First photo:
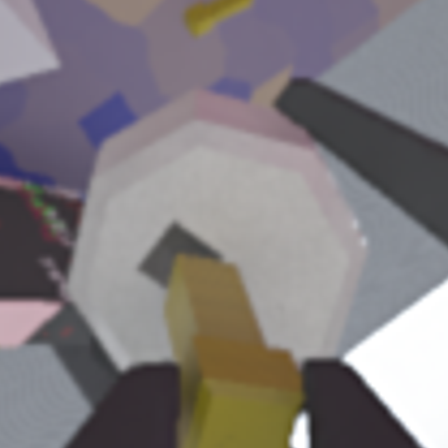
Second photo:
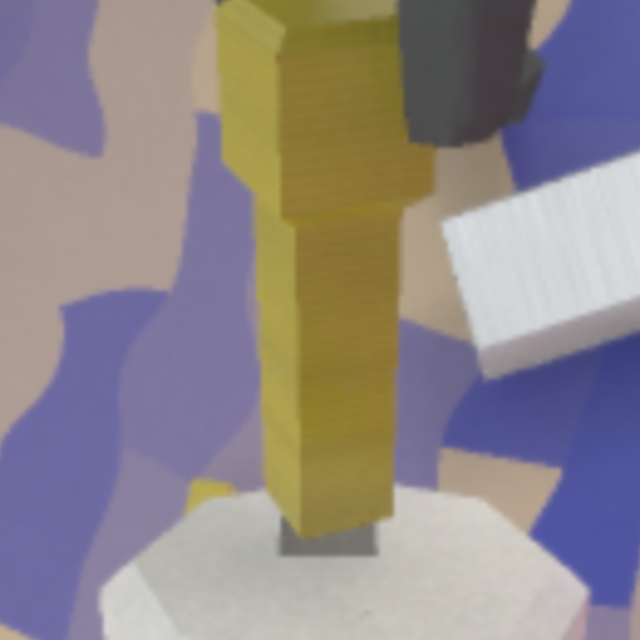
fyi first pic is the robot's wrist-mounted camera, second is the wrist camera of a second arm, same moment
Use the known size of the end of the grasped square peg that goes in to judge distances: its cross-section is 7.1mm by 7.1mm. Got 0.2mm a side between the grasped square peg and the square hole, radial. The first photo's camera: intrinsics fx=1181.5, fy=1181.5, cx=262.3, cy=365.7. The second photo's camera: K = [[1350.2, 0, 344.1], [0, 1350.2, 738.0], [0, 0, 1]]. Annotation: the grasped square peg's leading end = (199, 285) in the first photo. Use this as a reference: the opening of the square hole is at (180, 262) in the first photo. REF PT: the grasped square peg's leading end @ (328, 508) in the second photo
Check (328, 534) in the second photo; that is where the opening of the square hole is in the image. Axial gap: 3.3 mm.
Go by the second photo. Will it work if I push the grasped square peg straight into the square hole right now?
Not yet. Tilt the grasped square peg's rear end 8 degrees away from the camera, pivoting on its leading end. Twist it 24 degrees clockwise, as seen from its rear end. Move the grasped square peg 2.7 mm away from the camera. Then slide it straight in.

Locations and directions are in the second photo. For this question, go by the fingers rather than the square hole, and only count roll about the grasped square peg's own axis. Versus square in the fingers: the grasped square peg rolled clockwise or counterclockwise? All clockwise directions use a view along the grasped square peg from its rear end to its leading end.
Clockwise
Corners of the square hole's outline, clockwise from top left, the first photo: (173, 219), (225, 256), (187, 304), (135, 268)
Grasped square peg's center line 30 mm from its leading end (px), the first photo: (239, 420)
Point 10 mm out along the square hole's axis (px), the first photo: (179, 292)
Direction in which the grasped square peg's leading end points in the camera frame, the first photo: [-0.17, -0.47, 0.86]
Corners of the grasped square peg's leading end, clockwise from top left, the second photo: (272, 496), (349, 478), (385, 520), (304, 539)
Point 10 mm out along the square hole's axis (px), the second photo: (327, 406)
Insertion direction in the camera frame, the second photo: [0.00, 0.83, 0.55]
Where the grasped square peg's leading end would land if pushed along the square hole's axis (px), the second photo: (328, 549)
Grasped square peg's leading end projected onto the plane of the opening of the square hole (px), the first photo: (199, 275)

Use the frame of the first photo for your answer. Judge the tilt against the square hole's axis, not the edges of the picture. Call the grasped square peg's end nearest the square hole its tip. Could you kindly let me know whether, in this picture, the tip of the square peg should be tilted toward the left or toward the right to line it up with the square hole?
The tip should be tilted toward the right.

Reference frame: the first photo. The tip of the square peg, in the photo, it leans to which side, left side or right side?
left
